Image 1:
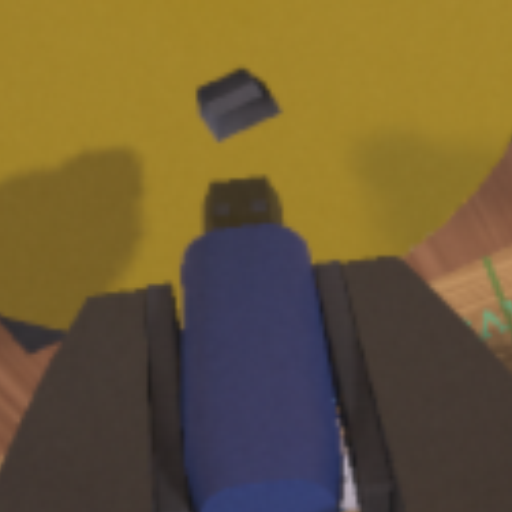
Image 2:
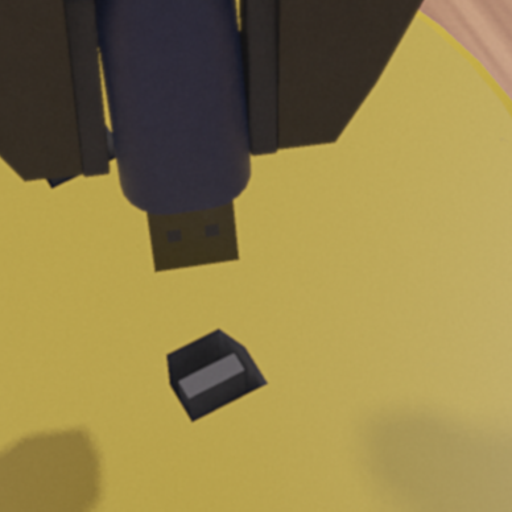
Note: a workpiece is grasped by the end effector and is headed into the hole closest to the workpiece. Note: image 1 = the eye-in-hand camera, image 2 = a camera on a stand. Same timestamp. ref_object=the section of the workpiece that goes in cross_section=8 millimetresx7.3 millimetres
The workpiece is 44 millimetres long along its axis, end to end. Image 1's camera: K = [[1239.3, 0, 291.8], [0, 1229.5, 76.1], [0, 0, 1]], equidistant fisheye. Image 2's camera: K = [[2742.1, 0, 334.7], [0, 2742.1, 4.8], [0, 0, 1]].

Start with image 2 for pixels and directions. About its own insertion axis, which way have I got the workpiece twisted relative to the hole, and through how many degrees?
Clockwise, through 21 degrees.
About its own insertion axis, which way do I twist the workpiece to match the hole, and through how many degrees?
Counterclockwise, through 21 degrees.
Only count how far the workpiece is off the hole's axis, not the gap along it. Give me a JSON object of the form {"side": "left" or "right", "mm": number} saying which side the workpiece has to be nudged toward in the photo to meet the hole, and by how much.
{"side": "right", "mm": 0.9}
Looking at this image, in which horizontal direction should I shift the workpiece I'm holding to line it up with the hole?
To the right.
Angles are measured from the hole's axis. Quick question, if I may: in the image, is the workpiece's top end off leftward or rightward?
It is off 2° leftward.
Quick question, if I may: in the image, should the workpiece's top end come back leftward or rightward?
It should come back 2° rightward.
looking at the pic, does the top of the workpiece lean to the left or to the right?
left
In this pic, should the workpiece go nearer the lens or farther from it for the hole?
Nearer
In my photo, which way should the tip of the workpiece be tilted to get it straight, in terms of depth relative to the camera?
Away from the camera
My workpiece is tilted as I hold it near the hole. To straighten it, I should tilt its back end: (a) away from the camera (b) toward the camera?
b
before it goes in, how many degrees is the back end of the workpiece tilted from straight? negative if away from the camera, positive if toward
-5°
